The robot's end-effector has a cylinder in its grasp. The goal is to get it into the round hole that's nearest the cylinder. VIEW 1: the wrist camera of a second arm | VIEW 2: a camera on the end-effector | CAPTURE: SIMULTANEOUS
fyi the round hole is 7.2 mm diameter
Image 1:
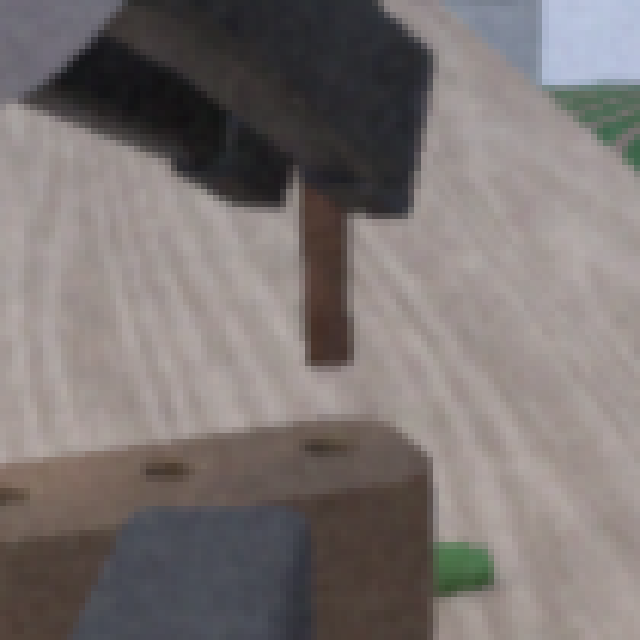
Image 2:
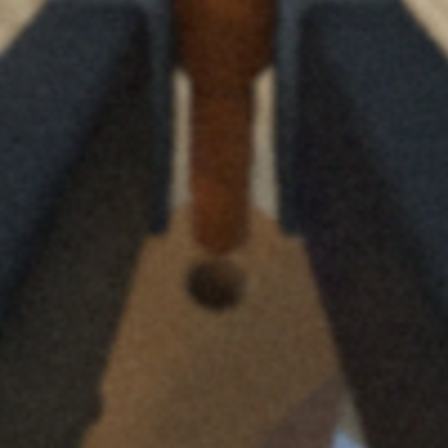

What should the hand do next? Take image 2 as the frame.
It's lined up and straight, so guide it straight in.
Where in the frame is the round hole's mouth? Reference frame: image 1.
[329, 444]
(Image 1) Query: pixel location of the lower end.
[328, 361]
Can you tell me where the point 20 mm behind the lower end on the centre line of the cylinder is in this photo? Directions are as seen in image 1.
[323, 217]
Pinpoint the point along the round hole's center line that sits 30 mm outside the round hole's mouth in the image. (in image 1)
[322, 231]
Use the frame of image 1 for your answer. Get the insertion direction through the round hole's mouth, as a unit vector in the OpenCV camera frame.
[0.01, 0.95, 0.32]
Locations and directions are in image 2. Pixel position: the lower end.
[220, 229]
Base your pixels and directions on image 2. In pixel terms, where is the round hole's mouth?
[217, 280]
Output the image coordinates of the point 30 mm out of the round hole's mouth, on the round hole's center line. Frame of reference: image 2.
[219, 138]
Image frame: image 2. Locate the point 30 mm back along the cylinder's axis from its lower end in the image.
[223, 64]
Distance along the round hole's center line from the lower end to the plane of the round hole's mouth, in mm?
12 mm
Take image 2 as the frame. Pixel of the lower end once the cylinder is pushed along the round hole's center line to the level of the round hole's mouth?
[219, 279]
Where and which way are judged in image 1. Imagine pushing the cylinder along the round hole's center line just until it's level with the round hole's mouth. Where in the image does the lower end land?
[331, 444]
